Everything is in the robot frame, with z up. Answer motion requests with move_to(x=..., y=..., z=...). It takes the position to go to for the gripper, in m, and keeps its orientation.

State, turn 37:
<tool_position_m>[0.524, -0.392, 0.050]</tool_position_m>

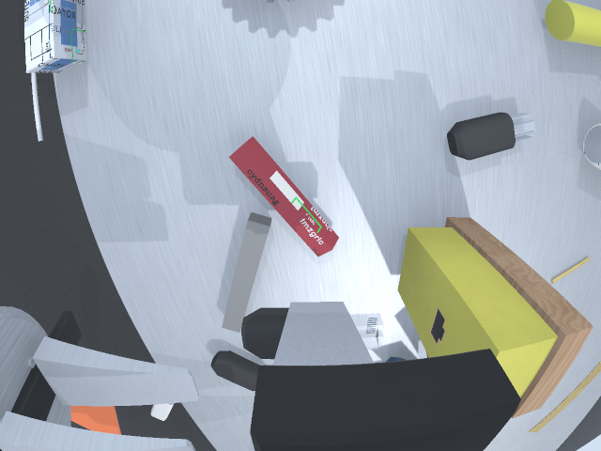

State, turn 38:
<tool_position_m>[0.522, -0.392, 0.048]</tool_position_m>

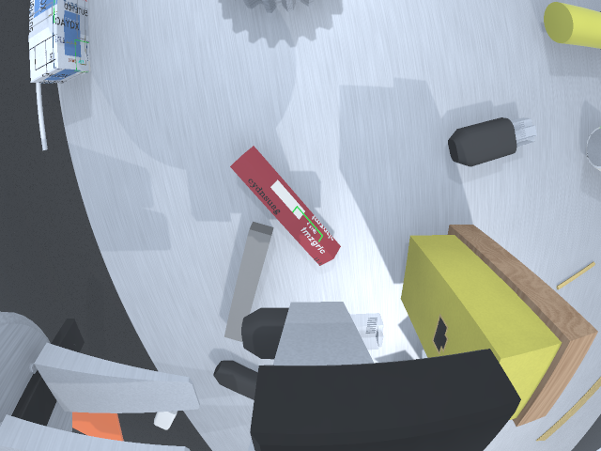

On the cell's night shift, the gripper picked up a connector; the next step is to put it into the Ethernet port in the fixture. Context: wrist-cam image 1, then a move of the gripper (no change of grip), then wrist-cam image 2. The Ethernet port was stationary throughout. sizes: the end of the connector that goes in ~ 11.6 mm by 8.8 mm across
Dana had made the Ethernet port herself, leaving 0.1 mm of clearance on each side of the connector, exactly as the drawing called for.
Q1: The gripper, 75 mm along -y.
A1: move_to(x=0.522, y=-0.467, z=0.048)
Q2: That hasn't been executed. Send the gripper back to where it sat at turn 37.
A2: move_to(x=0.524, y=-0.392, z=0.050)
